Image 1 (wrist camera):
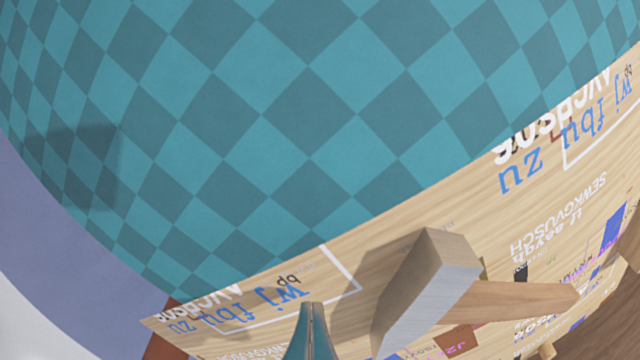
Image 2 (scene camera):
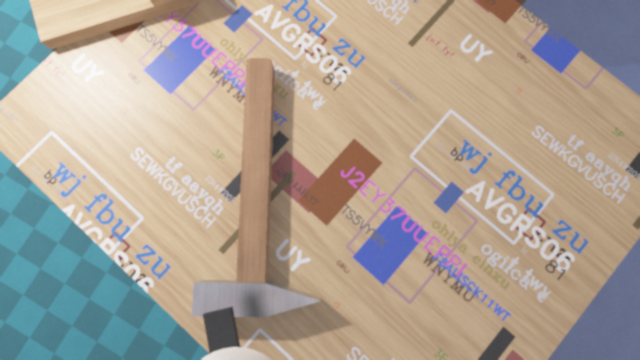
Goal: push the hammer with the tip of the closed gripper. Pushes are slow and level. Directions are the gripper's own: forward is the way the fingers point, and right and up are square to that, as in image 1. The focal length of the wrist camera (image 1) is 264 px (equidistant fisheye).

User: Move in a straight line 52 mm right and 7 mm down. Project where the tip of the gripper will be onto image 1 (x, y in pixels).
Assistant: (414, 308)

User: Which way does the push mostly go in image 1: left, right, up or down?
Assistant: right

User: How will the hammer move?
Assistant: It slides along with almost no turn.
